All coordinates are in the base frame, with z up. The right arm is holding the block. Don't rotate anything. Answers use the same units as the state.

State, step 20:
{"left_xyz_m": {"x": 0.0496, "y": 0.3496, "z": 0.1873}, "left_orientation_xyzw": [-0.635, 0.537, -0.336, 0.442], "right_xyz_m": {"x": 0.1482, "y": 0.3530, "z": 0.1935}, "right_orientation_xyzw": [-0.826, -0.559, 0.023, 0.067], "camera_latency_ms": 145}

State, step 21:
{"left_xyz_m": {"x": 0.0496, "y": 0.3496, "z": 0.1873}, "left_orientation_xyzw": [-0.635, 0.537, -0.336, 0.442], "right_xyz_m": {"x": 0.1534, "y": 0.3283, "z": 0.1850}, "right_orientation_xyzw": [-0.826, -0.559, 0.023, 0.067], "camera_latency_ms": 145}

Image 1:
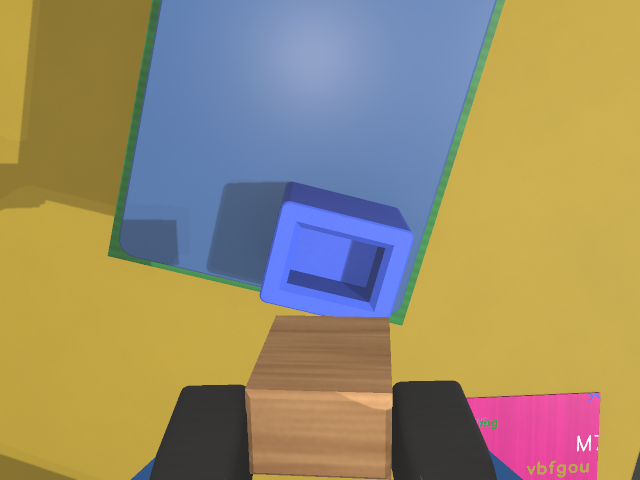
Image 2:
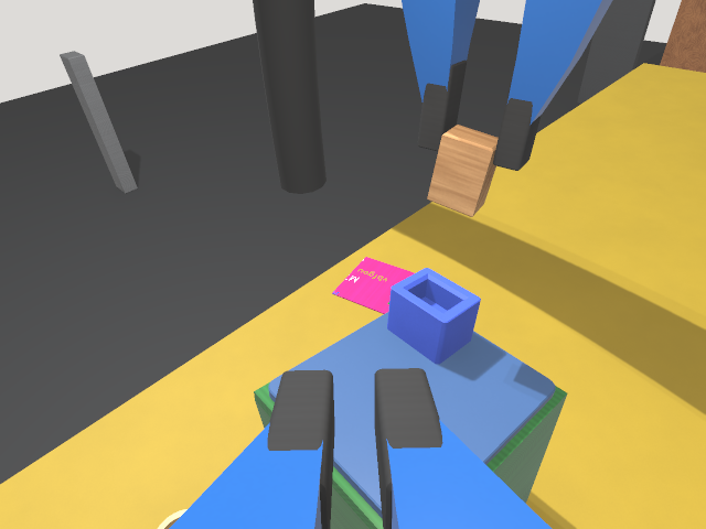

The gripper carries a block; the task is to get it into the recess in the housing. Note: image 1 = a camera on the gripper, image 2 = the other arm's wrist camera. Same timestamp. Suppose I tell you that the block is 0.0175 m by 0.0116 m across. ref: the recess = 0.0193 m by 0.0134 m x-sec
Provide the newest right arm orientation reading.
[-0.826, -0.559, 0.023, 0.067]
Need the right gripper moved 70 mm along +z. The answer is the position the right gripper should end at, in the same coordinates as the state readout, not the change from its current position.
{"x": 0.1534, "y": 0.3283, "z": 0.2550}
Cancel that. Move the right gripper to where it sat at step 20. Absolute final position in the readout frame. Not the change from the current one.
{"x": 0.1482, "y": 0.3530, "z": 0.1935}
